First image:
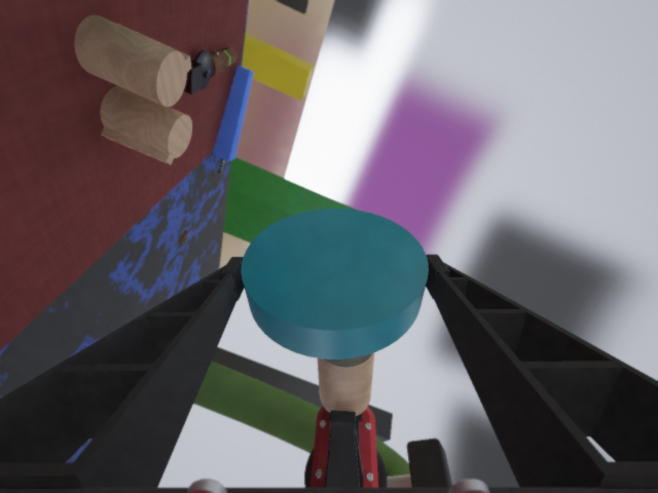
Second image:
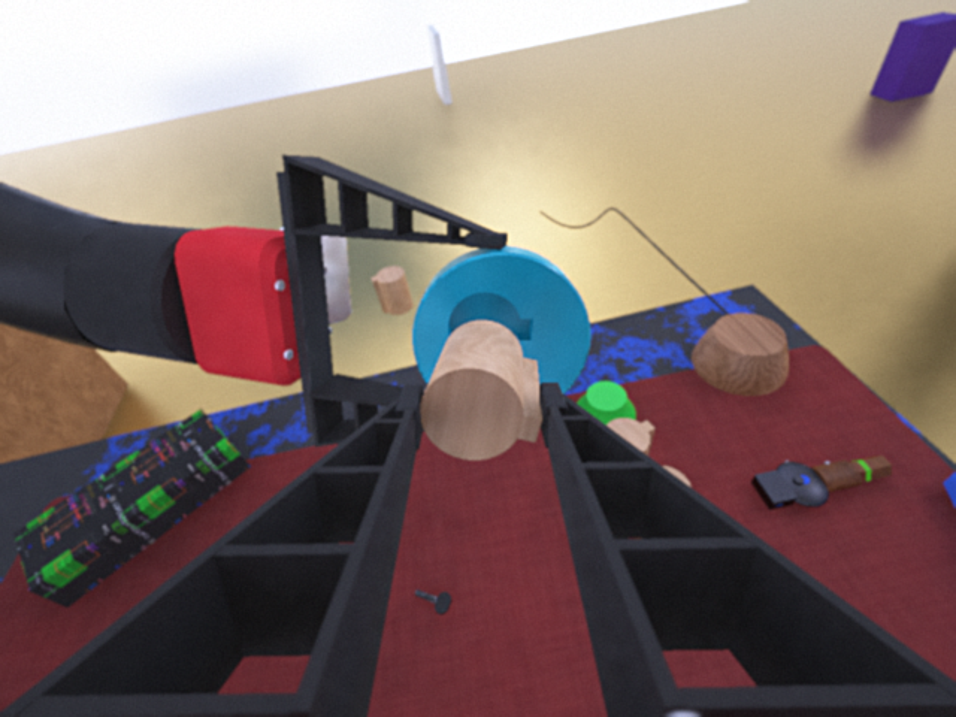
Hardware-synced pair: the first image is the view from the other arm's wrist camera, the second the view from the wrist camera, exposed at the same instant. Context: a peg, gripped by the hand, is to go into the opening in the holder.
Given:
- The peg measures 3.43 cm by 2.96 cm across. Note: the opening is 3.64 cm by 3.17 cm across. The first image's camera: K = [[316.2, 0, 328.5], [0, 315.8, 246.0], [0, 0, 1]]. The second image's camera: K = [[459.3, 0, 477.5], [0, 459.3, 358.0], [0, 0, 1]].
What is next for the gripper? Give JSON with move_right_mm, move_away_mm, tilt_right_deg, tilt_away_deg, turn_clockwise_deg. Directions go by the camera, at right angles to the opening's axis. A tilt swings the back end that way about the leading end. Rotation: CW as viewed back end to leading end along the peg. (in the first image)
{"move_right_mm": 1.3, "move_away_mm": 1.2, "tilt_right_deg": 0, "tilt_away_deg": 5, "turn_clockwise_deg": -9}
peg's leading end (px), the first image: [345, 341]
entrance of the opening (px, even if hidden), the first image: [349, 297]
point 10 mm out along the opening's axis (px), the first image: [348, 312]
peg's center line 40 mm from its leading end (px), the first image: [345, 389]
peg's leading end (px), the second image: [482, 358]
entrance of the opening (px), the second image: [484, 328]
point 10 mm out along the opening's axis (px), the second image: [485, 336]
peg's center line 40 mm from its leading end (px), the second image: [472, 410]
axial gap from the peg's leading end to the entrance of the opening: 31 mm
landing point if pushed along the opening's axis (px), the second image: [482, 331]
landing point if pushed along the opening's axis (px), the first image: [346, 299]

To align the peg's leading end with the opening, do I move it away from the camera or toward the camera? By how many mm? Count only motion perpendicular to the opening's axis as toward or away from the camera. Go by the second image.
toward, 1 mm
